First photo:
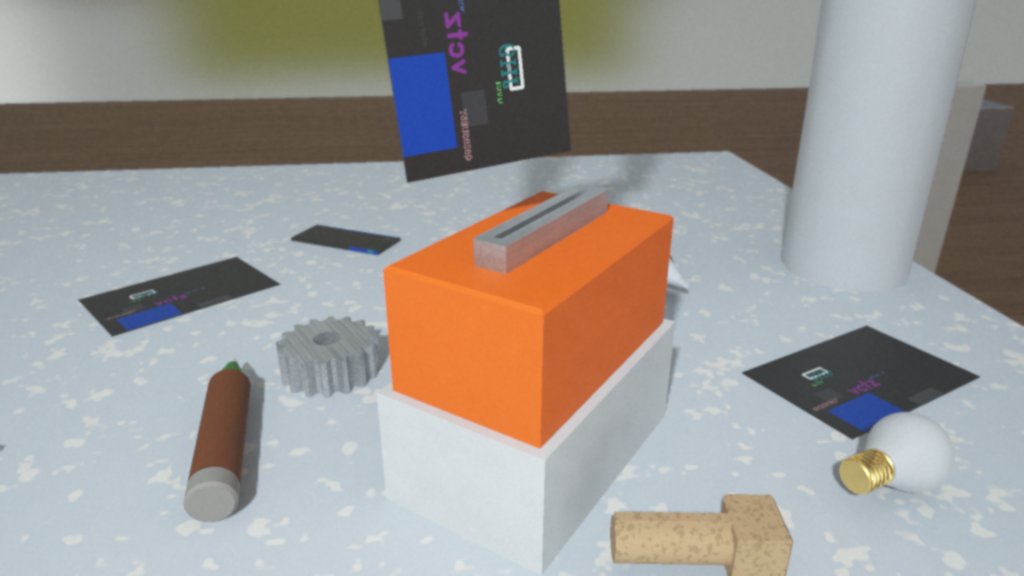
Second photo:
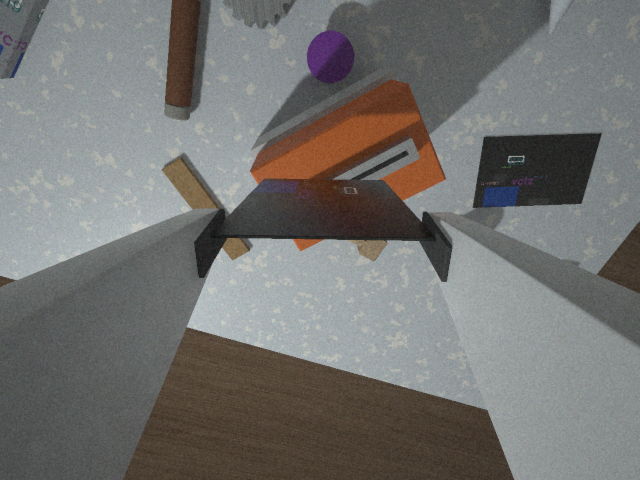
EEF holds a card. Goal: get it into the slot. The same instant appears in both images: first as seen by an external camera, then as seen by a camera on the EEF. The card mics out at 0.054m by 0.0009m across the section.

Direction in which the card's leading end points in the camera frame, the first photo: [0.11, 0.94, 0.33]
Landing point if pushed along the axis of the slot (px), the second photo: (322, 171)
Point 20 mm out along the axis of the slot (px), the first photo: (549, 147)
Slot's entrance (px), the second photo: (356, 179)
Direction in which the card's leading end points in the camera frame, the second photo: [0.01, -0.31, 0.95]

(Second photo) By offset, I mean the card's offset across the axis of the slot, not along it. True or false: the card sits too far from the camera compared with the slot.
False

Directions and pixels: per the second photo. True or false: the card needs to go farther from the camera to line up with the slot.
True
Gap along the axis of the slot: 15 mm
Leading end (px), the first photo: (493, 166)
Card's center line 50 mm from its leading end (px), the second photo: (323, 204)
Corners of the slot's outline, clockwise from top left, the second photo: (305, 202), (406, 149), (409, 154), (307, 206)
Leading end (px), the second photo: (323, 180)

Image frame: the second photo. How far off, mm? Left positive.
15 mm

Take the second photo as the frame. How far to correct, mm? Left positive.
-15 mm

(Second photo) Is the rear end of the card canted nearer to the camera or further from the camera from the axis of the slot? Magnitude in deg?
Nearer, 8°

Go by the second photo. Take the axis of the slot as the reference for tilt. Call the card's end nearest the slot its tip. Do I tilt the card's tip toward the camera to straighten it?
Yes.
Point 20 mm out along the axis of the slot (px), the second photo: (361, 192)
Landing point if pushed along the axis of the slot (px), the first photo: (493, 215)
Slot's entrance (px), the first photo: (547, 211)

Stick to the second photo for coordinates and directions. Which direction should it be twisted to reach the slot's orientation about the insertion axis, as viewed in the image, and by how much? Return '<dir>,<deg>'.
counterclockwise,29

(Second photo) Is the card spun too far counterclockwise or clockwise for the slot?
Clockwise
